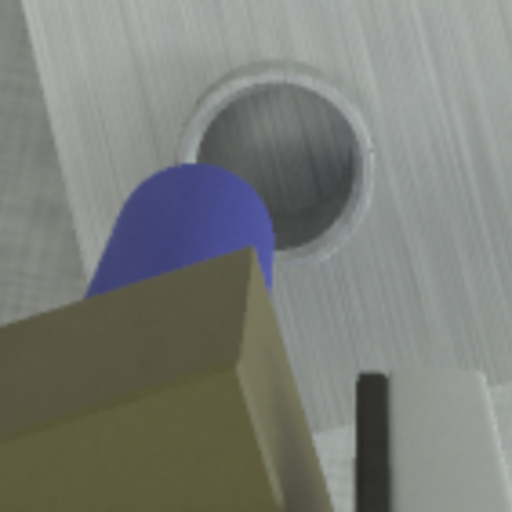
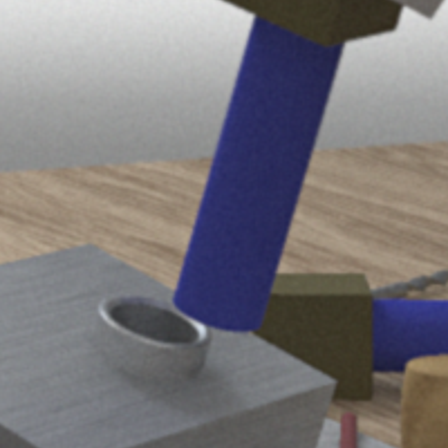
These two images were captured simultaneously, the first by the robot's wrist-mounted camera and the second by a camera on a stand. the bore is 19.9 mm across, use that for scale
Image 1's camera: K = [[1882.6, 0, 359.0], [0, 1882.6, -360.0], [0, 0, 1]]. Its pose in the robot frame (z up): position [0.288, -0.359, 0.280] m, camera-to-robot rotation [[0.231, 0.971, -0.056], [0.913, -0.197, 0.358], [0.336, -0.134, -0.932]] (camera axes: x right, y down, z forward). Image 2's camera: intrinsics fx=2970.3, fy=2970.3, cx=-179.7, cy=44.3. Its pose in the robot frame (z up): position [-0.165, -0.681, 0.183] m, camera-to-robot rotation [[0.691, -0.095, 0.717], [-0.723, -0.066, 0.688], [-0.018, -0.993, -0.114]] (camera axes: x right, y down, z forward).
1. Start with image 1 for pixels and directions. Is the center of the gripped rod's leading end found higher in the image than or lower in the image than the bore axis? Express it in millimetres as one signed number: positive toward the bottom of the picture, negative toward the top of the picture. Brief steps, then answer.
Tip at [193, 245], bore at [274, 171]
Gap along the axis ≈ 6.7 mm
Pushed straight in, it lands at [196, 230]
Its miss has a component of 58.7 px toward the bottom of the picture
Scale that way ≈ 8.21 px/mm
Offset = 58.7 / 8.21 = 7.1 mm
Answer: 7.1
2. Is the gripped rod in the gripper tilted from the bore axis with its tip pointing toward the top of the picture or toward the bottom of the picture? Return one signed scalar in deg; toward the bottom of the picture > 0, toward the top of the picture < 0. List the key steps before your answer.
Tip at [193, 245]
50 mm back along its center line: [160, 384]
If it were straight, that would be at [160, 384]
The difference has a component of 0.0 px toward the bottom of the picture
At about 10.92 px/mm, that's 0.0 / 10.92 = 0.0 mm
Its back end leans asin(0.0 / 50) = 0° that way
Answer: 0
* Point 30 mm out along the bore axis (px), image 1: [269, 233]
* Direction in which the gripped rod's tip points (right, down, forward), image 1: [-0.03, 0.06, 1.00]
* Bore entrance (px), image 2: [156, 319]
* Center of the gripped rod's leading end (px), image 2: [217, 311]
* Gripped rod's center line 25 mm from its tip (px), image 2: [248, 205]
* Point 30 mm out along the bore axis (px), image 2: [192, 193]
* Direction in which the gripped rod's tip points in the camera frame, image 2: [-0.22, 0.92, 0.33]
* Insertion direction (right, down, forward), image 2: [-0.22, 0.92, 0.33]
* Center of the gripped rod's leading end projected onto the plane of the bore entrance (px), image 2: [208, 338]
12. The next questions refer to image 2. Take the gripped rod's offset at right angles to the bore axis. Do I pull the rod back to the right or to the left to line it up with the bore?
left
